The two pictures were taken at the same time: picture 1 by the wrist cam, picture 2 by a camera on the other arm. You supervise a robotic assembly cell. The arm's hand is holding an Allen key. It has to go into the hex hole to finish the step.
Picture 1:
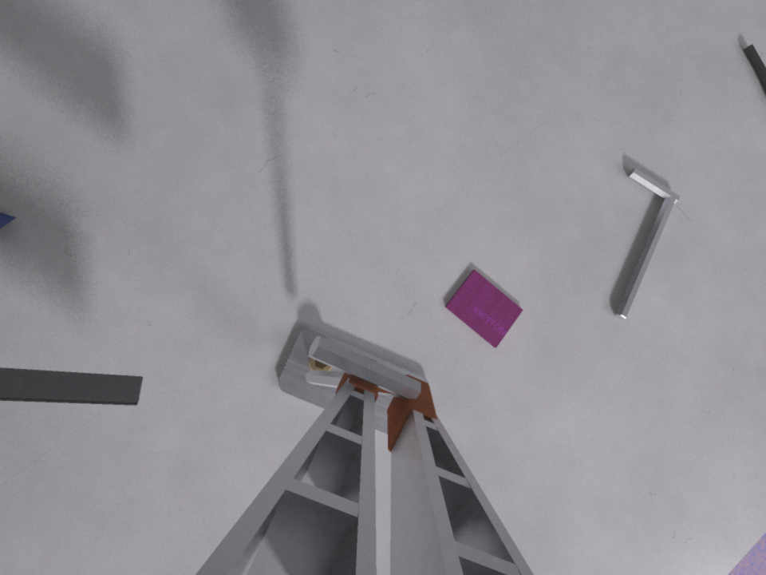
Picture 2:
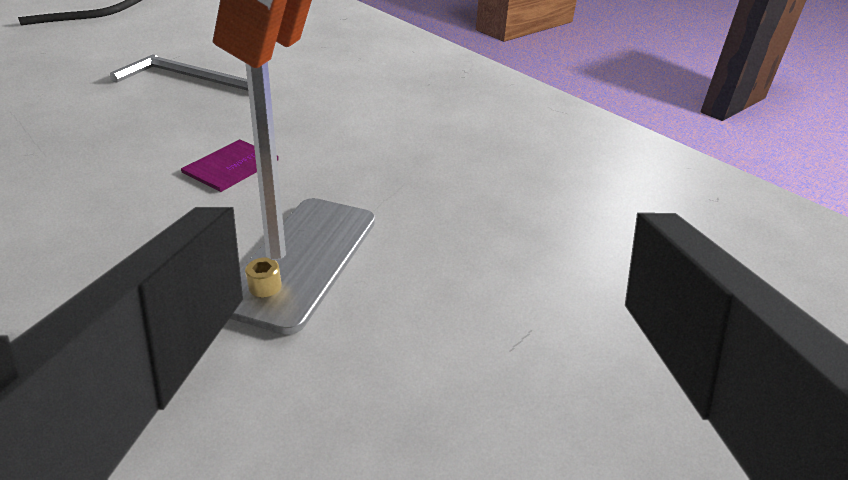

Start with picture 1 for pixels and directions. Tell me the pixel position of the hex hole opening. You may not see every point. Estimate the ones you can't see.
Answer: (321, 362)

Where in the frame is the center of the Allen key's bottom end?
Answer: (311, 376)

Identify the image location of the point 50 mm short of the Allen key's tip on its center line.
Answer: (362, 382)

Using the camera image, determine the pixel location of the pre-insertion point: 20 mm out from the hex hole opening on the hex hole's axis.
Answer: (322, 363)

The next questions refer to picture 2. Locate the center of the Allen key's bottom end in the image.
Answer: (276, 256)

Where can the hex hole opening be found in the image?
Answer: (261, 267)

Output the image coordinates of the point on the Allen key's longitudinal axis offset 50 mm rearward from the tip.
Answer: (258, 84)

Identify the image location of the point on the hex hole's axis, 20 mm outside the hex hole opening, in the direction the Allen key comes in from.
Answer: (252, 215)

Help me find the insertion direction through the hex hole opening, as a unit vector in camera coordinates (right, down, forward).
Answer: [-0.03, 0.79, 0.62]

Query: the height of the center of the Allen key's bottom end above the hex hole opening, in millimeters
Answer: 7 mm

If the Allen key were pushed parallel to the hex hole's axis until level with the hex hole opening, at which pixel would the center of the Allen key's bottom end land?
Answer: (279, 275)

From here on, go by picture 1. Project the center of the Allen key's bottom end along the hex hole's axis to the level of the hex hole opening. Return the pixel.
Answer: (311, 375)

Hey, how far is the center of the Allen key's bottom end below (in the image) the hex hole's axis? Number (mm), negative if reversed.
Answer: 6

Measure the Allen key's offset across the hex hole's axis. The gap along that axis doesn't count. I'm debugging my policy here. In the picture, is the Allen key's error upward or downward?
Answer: Downward

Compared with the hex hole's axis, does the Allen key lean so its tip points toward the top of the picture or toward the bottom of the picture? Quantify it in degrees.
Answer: down, 1 degree

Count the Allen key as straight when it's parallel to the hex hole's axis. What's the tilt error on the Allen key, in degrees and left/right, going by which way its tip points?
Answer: 18° left

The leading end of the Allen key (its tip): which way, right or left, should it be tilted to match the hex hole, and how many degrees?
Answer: Right, 18°

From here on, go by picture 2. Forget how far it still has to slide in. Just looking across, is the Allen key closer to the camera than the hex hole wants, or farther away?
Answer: closer
